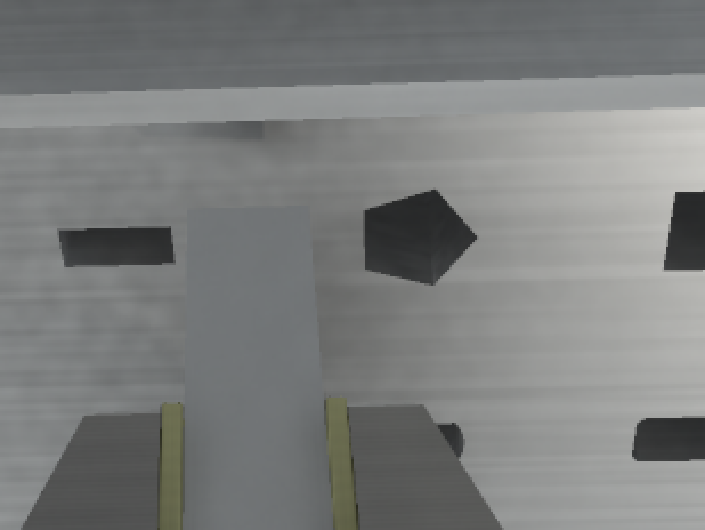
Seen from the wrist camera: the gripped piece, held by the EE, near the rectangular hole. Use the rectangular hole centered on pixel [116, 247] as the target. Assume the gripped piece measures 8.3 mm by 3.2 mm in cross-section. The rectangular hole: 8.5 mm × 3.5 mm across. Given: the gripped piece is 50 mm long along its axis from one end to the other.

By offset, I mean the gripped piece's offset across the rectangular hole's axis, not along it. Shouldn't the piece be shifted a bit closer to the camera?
No

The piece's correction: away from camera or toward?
Away from the camera.

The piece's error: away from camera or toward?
Toward the camera.

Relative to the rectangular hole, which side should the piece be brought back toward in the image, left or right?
Left

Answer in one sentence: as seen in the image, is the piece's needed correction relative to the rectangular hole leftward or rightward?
Its needed correction is leftward.

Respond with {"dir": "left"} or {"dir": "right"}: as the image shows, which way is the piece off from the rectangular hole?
{"dir": "right"}

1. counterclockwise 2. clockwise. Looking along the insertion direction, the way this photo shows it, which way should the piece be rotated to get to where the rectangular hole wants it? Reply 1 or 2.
1

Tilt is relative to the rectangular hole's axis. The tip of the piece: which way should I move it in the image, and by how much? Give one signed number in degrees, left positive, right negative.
-4°

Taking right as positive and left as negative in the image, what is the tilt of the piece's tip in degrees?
-4°
